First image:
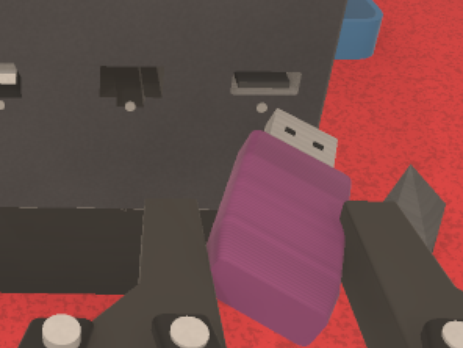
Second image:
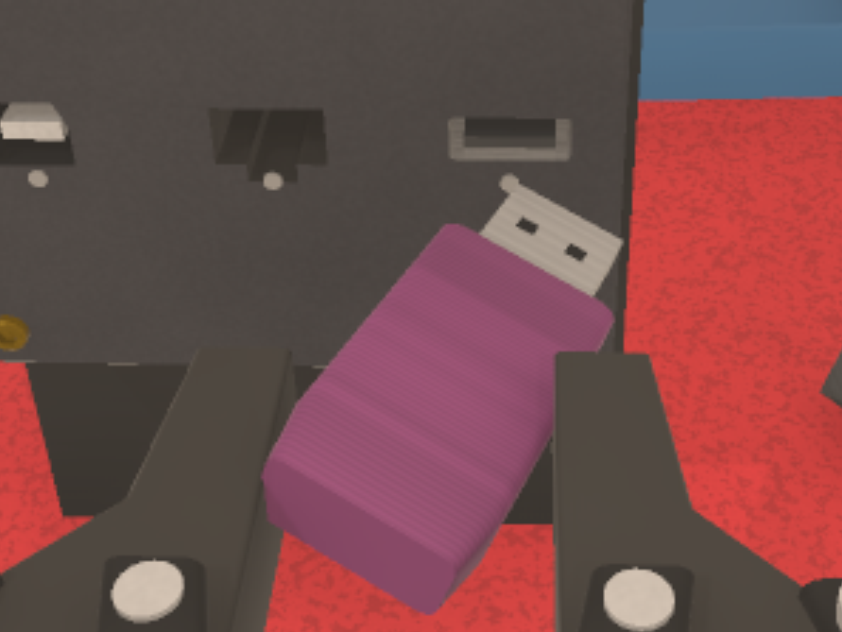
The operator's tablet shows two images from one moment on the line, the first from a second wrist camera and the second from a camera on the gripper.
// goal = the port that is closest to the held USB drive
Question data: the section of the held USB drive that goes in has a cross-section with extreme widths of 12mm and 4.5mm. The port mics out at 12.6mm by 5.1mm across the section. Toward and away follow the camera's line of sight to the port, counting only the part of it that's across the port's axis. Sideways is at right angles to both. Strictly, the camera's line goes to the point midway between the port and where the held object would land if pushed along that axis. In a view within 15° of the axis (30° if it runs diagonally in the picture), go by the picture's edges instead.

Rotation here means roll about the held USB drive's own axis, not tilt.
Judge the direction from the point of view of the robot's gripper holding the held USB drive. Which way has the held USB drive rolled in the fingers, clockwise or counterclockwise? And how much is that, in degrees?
20° clockwise
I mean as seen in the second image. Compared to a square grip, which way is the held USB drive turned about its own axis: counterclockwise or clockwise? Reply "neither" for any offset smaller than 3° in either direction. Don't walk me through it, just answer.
Clockwise
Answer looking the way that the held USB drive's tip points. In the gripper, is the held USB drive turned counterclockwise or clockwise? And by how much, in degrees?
20° clockwise
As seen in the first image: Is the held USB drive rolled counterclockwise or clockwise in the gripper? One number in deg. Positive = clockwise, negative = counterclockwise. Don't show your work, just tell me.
20
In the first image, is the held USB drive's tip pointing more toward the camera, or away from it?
Away
